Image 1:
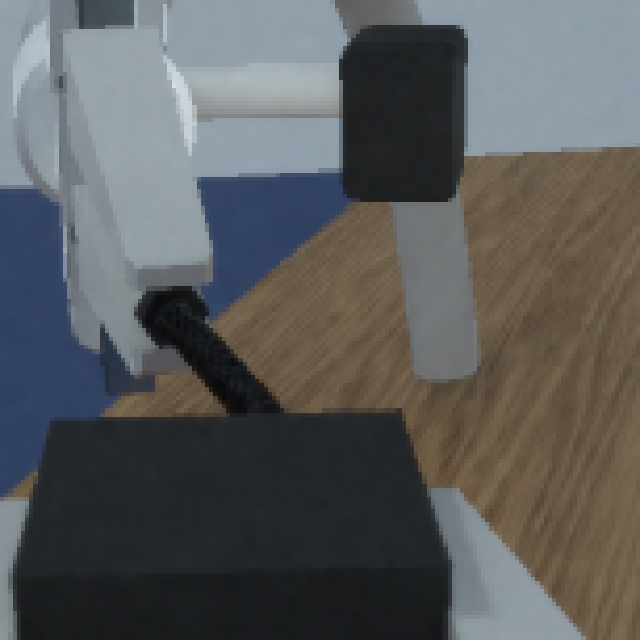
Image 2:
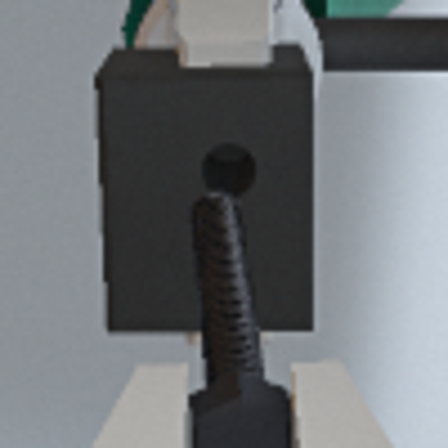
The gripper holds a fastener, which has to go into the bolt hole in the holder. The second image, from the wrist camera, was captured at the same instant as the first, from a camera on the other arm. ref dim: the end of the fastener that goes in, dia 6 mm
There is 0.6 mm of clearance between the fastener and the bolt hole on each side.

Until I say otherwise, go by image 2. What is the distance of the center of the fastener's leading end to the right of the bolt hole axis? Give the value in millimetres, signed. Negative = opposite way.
-2
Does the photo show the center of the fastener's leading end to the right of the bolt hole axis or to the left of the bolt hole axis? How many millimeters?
2 mm left
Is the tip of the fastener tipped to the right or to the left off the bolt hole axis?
Left
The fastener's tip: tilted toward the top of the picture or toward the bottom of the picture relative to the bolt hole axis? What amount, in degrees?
20° up
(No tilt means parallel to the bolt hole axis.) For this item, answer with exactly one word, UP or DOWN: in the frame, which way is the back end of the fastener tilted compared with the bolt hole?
DOWN
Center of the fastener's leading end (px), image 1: (266, 423)
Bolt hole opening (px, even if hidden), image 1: (273, 504)
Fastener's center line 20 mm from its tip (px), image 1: (209, 357)
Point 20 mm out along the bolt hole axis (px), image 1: (265, 422)
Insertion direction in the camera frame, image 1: [-0.03, 0.40, -0.92]
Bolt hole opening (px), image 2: (228, 170)
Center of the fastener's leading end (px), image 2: (215, 210)
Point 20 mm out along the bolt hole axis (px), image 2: (229, 206)
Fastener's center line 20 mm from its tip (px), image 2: (227, 319)
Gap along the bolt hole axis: 23 mm
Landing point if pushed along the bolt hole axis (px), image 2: (216, 169)
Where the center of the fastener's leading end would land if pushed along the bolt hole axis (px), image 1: (276, 517)
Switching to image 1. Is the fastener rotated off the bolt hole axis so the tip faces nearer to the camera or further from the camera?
Further
